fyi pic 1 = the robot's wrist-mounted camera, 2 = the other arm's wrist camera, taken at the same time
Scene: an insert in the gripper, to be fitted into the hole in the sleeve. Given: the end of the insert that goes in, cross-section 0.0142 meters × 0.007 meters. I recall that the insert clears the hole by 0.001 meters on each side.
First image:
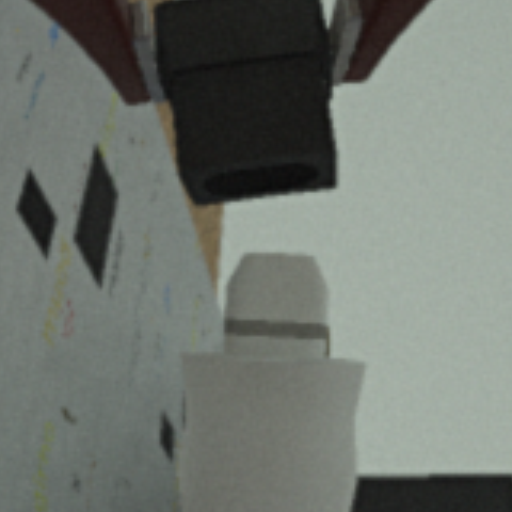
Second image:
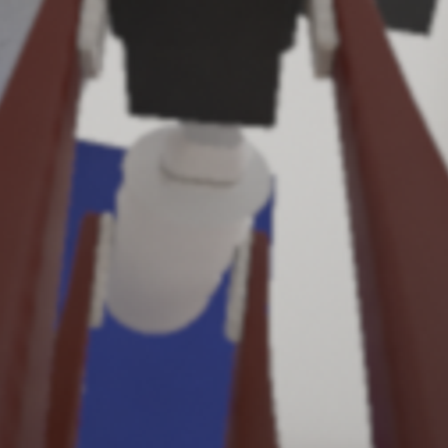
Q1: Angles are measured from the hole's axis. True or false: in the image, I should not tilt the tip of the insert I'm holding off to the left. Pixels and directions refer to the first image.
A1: False
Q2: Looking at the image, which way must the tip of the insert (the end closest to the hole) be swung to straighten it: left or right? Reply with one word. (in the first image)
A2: left
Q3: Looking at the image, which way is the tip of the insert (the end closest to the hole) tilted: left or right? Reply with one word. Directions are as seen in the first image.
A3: right
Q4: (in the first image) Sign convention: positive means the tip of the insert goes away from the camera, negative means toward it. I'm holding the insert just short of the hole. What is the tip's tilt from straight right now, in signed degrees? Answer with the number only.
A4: -12
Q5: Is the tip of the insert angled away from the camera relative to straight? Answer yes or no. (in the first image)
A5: no
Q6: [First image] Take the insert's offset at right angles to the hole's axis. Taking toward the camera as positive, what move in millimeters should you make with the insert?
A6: 1.3 mm
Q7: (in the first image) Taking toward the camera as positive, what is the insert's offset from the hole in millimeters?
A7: -1.3 mm
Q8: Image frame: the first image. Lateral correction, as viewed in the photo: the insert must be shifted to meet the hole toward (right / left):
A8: Left
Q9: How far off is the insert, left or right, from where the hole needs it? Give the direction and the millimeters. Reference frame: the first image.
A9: 1.2 mm right
